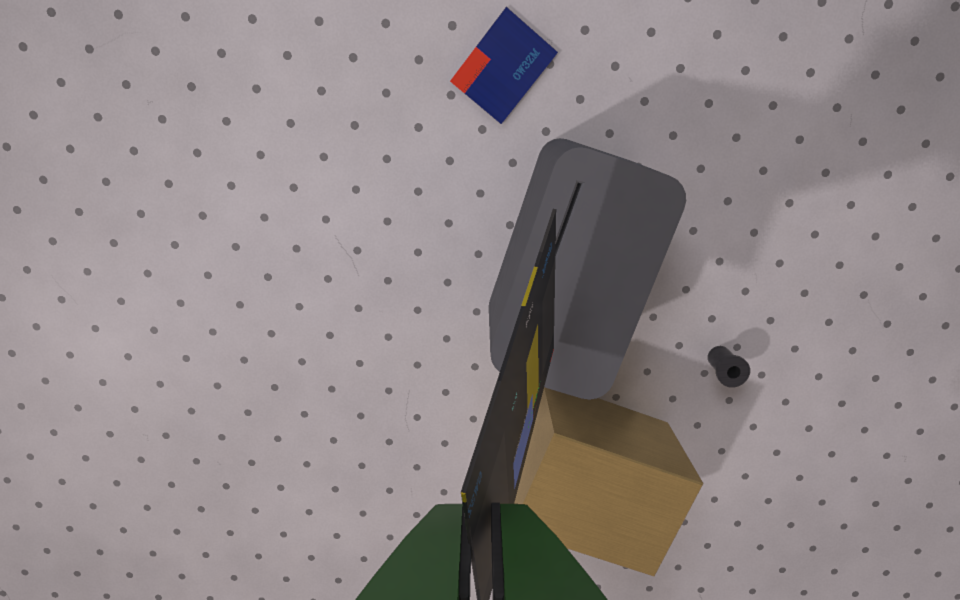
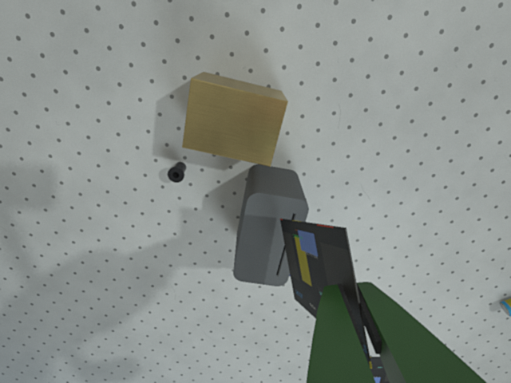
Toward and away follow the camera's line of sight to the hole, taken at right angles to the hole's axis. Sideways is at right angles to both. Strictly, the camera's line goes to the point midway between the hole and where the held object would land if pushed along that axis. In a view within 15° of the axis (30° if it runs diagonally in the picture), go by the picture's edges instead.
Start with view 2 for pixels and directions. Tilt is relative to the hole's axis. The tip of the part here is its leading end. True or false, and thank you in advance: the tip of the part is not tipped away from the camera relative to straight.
False

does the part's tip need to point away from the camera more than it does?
no

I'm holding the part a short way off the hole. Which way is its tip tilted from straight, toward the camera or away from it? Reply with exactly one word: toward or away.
away

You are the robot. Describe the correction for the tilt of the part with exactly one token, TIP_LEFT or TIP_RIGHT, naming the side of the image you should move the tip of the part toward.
TIP_RIGHT

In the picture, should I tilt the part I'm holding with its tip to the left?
No

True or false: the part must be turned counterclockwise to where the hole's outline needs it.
False

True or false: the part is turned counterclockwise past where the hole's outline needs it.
True

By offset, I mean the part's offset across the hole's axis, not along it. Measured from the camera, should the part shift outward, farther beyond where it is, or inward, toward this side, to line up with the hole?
Outward

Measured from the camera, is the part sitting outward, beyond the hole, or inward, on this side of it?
Inward

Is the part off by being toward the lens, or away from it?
Toward the lens, 1.7 mm.
